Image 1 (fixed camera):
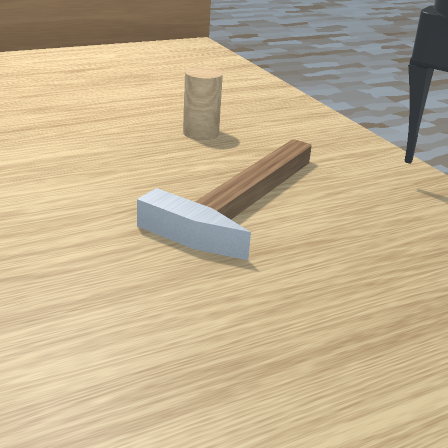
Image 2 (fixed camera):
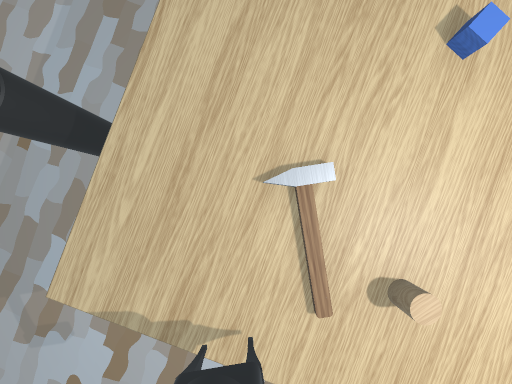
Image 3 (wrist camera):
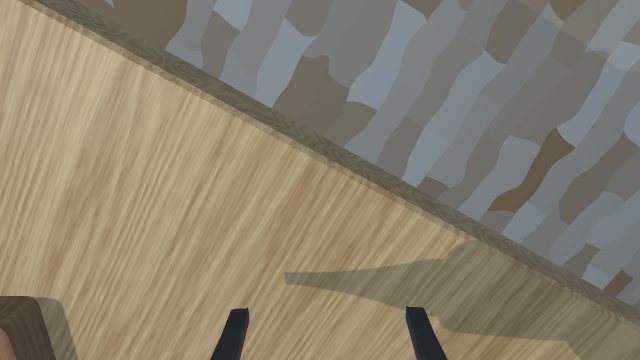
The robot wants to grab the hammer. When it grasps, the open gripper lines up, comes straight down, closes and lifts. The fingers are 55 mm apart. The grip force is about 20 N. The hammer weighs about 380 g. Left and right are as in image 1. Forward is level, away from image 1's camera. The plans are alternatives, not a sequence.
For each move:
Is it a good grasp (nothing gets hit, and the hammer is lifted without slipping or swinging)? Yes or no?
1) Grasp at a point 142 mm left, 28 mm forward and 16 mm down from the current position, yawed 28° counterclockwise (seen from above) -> No
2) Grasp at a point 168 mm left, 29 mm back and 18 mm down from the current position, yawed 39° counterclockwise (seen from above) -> No
